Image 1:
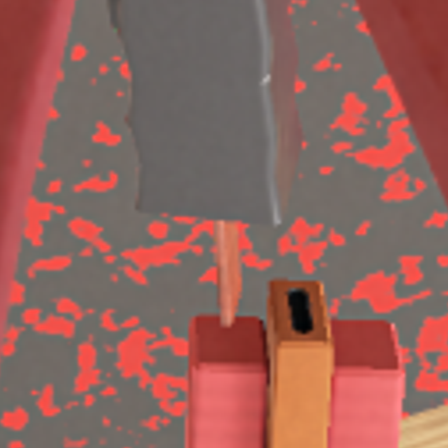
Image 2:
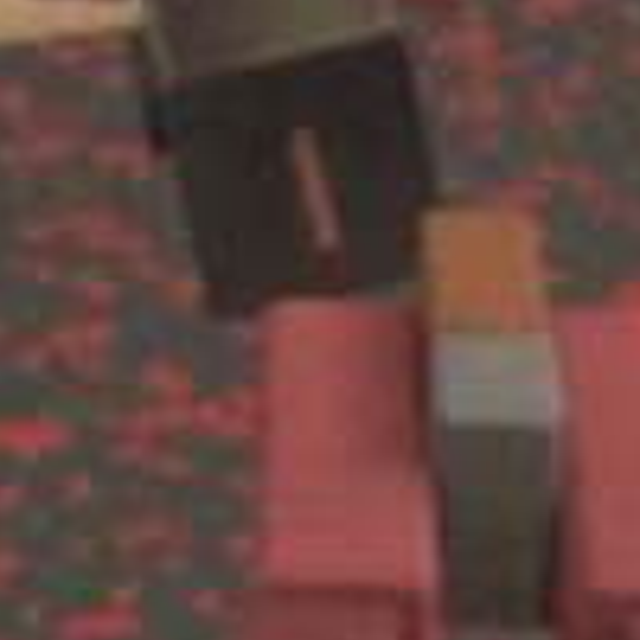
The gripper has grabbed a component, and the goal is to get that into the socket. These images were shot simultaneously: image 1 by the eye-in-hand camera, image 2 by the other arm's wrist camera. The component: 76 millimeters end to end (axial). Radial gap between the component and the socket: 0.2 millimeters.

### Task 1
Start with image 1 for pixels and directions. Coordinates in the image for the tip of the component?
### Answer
x=231, y=305

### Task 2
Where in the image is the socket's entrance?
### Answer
x=300, y=310

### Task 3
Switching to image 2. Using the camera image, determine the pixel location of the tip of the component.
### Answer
x=337, y=296

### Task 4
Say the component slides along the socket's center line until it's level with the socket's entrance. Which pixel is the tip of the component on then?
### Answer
x=337, y=299

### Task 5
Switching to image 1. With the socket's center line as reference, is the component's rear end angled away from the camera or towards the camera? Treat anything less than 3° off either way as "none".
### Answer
Towards

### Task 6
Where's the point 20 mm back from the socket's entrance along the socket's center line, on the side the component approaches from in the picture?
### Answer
x=312, y=107

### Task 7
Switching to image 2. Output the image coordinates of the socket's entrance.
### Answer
x=472, y=307

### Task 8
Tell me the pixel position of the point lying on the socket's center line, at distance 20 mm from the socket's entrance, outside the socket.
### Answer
x=457, y=168

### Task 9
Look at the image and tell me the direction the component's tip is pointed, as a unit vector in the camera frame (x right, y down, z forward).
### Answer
[0.07, 0.38, -0.92]

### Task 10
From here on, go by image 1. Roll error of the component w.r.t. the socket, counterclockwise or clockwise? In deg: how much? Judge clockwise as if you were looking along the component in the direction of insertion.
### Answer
13.8° clockwise

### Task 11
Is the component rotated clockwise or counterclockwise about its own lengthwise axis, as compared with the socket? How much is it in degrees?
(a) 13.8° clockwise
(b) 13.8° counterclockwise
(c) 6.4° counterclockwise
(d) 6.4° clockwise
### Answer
a

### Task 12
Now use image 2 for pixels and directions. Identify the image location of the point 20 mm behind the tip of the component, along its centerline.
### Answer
x=295, y=137

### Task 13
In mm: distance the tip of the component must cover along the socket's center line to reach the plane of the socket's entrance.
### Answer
0.4 mm

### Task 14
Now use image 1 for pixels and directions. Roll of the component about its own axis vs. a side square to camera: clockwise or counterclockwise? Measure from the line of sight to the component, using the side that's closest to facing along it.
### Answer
Clockwise

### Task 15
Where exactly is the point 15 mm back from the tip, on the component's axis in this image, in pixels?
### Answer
x=220, y=161

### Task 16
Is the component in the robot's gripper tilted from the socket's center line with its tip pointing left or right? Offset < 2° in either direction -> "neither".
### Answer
Right

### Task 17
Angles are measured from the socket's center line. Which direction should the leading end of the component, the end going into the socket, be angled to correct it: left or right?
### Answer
left

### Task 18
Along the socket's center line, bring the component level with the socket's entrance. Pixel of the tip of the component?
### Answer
x=231, y=309
